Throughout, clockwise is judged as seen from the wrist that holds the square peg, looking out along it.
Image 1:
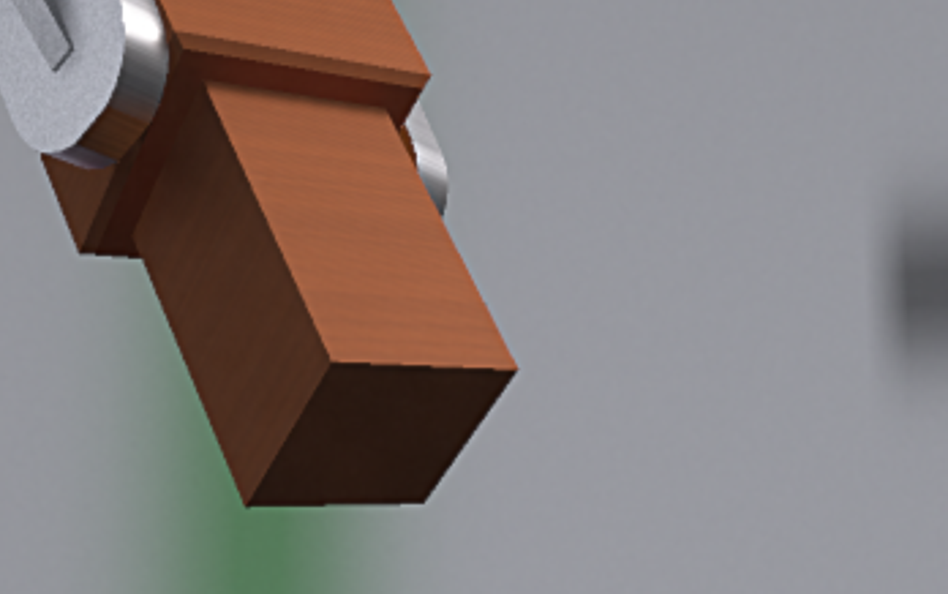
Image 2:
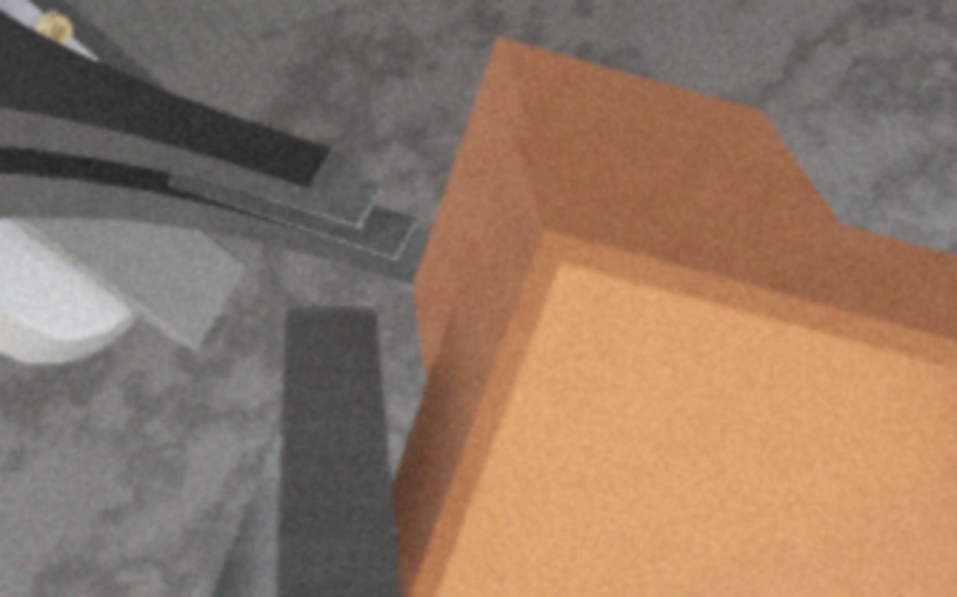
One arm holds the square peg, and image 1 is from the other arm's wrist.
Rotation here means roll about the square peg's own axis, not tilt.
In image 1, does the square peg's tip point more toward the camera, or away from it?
toward
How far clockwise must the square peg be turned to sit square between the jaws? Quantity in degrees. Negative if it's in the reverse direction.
-16
